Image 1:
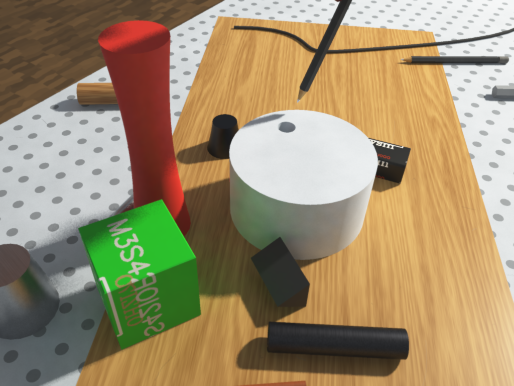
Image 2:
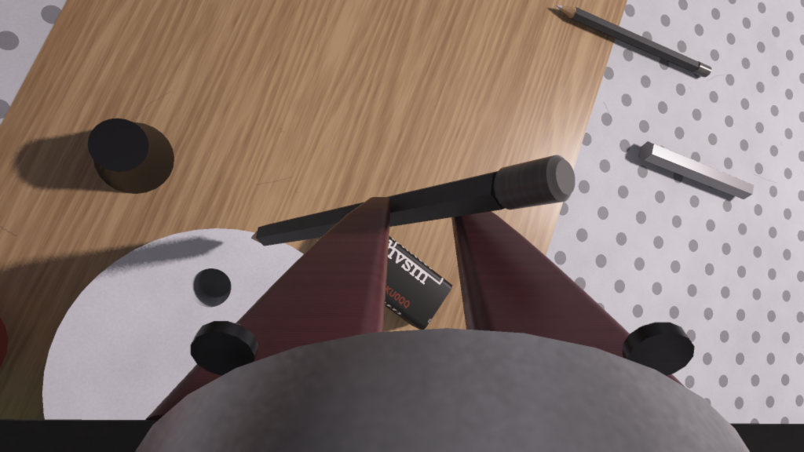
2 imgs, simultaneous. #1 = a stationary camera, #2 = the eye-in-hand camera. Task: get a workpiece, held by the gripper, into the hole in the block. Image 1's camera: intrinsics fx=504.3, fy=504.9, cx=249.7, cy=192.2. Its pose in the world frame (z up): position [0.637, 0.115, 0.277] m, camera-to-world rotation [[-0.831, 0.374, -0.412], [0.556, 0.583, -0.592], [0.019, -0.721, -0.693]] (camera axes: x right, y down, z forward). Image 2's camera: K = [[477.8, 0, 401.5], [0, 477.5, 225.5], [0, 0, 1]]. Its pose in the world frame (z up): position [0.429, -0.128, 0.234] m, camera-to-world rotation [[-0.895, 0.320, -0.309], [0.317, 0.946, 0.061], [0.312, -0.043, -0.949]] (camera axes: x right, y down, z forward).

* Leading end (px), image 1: (297, 102)
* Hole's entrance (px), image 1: (286, 127)
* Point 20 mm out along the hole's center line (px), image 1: (288, 104)
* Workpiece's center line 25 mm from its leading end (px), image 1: (311, 72)
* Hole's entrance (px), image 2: (210, 287)
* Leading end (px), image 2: (252, 237)
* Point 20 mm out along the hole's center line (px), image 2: (206, 292)
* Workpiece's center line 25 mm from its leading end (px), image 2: (285, 231)
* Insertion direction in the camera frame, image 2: [-0.31, 0.04, 0.95]
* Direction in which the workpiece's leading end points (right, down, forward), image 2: [-0.64, 0.10, 0.76]
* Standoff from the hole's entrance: 8.2 mm
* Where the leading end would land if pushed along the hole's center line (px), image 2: (251, 238)
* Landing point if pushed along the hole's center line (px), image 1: (296, 111)
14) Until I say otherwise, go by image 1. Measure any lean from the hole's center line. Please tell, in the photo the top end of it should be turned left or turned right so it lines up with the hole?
left
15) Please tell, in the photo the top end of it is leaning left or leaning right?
right
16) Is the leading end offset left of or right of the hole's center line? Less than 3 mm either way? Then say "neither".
Right
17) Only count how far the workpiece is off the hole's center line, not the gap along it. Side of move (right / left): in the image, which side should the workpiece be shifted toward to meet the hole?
Left
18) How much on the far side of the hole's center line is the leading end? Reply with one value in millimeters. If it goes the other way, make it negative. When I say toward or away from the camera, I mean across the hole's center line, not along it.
20.9
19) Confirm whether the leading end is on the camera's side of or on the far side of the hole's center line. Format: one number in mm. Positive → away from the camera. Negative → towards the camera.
20.9
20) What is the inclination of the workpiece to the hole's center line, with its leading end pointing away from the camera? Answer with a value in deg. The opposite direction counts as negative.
-11.7
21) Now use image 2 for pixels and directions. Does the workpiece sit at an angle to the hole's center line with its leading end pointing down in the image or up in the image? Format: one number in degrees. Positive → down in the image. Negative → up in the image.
3.6
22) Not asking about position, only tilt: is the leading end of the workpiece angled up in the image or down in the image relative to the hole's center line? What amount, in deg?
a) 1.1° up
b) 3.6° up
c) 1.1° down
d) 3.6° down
d
